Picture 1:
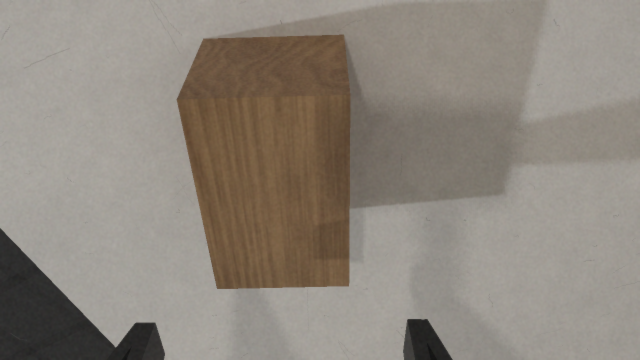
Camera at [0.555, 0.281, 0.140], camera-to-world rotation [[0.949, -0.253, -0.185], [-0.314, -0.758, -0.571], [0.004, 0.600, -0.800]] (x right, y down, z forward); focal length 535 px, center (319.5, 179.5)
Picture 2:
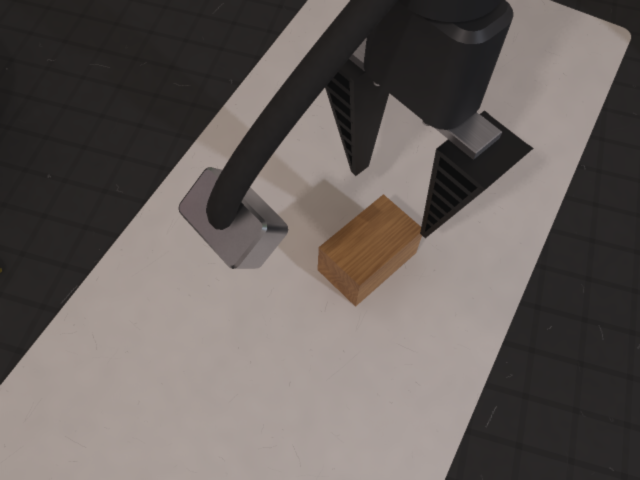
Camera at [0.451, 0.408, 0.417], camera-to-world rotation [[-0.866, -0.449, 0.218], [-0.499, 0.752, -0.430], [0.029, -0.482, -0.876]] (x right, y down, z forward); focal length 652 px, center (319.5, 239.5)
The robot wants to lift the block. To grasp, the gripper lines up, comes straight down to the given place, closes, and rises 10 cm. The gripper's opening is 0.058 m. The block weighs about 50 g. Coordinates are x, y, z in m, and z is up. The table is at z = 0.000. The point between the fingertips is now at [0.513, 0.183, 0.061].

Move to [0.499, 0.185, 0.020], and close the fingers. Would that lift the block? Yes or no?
No

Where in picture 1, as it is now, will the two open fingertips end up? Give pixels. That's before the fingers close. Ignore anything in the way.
[146, 229] and [337, 226]

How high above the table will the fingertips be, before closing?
0.020 m

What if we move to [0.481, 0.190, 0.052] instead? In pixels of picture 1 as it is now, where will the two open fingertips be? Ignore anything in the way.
[42, 314] and [269, 311]

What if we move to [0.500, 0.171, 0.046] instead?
[150, 326] and [360, 324]

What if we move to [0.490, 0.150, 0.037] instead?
[162, 348] and [345, 346]

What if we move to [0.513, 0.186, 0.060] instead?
[154, 324] and [400, 321]
